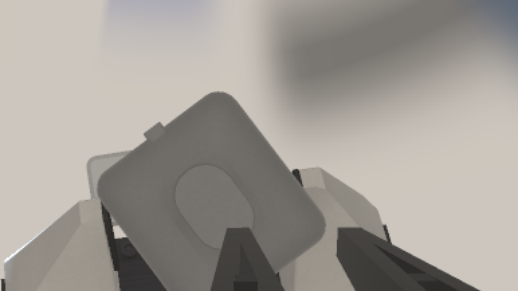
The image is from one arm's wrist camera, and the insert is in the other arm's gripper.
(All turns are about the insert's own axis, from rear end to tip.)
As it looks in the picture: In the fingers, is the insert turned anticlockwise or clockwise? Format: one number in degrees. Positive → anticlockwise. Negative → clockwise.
28.8
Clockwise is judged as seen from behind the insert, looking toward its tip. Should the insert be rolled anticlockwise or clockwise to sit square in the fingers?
Anticlockwise
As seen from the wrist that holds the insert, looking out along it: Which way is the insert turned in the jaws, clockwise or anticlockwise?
Clockwise
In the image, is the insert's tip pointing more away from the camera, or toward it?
Toward
